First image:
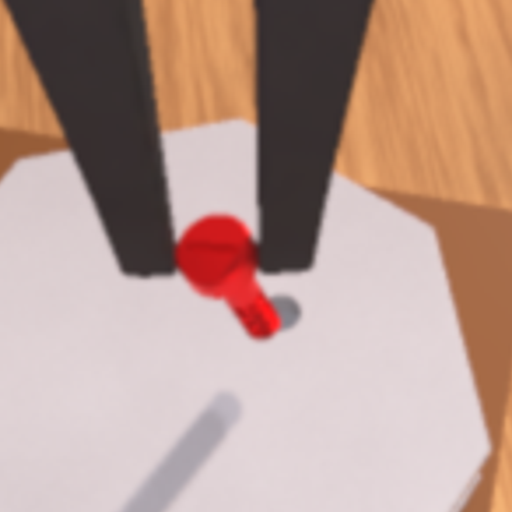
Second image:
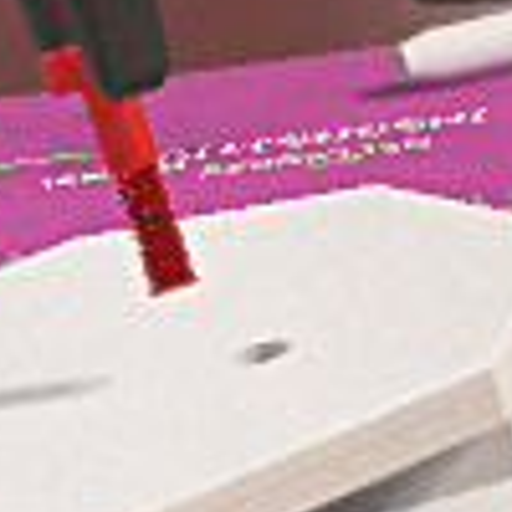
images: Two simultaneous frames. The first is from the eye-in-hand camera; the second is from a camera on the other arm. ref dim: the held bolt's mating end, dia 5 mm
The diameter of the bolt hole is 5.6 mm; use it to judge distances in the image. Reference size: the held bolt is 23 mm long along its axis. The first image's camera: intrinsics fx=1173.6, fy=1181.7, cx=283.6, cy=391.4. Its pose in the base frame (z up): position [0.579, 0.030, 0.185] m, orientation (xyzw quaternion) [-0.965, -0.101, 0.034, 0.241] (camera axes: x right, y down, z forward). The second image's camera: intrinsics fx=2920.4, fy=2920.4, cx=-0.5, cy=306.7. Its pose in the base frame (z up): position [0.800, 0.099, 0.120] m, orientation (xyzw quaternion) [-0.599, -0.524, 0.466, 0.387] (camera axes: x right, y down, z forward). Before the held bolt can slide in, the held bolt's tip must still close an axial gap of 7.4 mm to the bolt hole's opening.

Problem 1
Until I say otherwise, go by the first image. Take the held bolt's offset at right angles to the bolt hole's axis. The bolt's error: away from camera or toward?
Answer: Toward the camera.
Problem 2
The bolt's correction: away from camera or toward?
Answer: Away from the camera.
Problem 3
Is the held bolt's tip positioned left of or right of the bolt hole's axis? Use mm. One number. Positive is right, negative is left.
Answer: -3
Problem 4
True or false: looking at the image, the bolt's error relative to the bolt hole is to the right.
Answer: False
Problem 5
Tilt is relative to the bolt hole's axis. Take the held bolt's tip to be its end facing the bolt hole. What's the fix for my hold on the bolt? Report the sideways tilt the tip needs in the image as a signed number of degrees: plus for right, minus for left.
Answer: -12°
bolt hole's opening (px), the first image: [281, 312]
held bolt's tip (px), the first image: [263, 325]
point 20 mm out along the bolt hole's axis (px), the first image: [273, 244]
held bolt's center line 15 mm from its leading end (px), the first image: [231, 276]
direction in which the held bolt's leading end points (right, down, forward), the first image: [0.24, 0.34, 0.91]
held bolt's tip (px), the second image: [175, 288]
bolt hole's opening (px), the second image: [259, 353]
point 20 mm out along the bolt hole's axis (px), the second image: [198, 136]
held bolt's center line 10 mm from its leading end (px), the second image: [138, 178]
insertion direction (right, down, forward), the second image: [0.28, 0.92, 0.26]
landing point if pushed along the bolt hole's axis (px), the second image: [198, 367]
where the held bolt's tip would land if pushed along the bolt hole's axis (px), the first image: [266, 347]
